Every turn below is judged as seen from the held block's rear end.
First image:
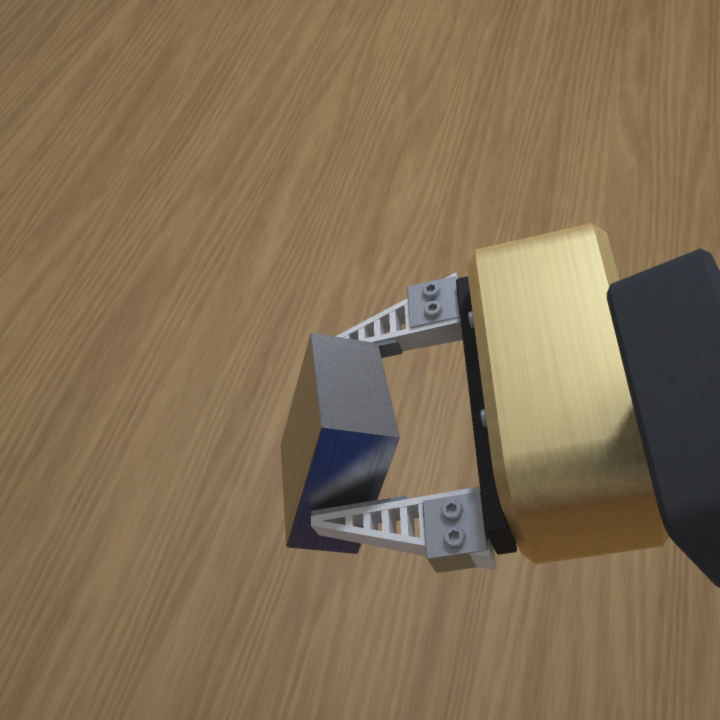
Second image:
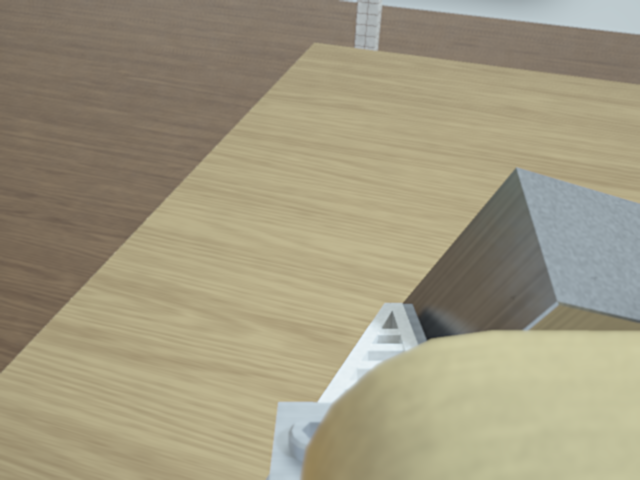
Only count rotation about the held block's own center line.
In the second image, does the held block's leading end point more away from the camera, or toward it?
away
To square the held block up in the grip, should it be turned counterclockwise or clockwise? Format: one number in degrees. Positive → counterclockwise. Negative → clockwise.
20
